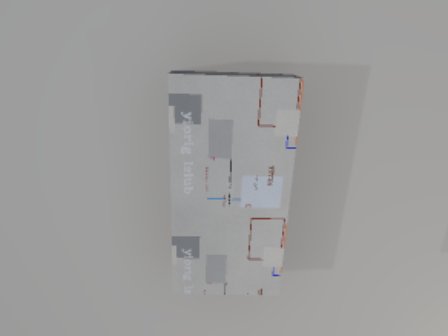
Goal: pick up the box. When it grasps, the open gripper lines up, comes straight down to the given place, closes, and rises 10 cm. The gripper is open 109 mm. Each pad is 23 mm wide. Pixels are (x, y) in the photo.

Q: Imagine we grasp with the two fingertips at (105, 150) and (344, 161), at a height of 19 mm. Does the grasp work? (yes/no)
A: yes
